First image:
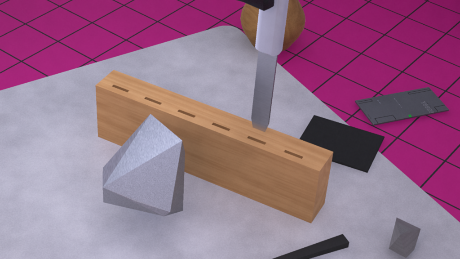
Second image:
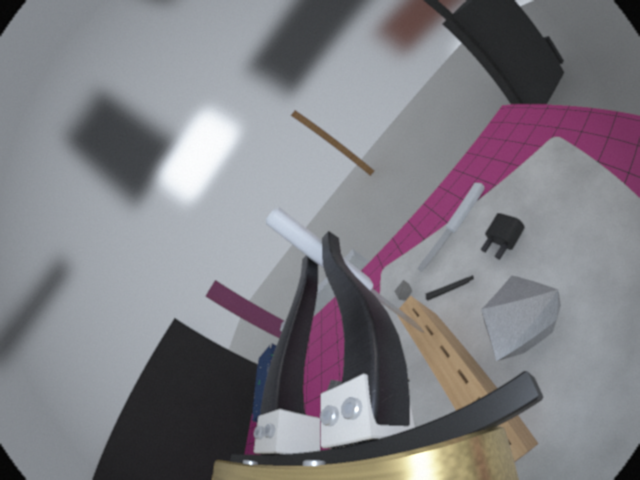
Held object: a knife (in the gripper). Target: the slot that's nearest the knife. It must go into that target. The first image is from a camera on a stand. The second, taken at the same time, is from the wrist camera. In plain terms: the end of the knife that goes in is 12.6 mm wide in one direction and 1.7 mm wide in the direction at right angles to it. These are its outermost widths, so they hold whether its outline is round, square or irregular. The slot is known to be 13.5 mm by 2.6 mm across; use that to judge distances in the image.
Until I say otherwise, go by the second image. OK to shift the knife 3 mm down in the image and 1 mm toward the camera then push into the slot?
Not yet. That move goes the wrong way. Tilt the knife's rear end 4° down in the image, pivoting on its leading end. Move the knife 3 mm up in the image and 1 mm toward the camera. Then guide it straight in.
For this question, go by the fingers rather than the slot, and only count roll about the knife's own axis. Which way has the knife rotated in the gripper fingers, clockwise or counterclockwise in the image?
Counterclockwise
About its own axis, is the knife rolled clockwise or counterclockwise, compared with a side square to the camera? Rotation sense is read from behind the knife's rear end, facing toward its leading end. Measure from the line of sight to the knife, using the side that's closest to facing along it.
Clockwise
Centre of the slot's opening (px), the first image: (256, 140)
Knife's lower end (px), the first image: (259, 129)
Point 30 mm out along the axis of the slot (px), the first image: (260, 105)
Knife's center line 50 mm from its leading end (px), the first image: (265, 71)
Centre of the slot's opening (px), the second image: (429, 330)
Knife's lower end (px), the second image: (422, 329)
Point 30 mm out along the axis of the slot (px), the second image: (407, 316)
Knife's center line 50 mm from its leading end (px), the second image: (383, 300)
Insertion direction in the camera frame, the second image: [0.80, 0.55, 0.26]
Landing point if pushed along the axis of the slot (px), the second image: (426, 332)
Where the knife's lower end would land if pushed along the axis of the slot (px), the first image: (258, 138)
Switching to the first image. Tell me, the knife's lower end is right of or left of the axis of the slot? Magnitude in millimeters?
Right, 1 mm
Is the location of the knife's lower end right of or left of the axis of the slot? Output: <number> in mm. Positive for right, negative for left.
+1
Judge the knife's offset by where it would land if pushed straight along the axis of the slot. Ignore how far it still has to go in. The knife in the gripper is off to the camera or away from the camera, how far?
Away from the camera, 3 mm.
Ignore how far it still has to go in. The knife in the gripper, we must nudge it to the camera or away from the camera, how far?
To the camera, 3 mm.
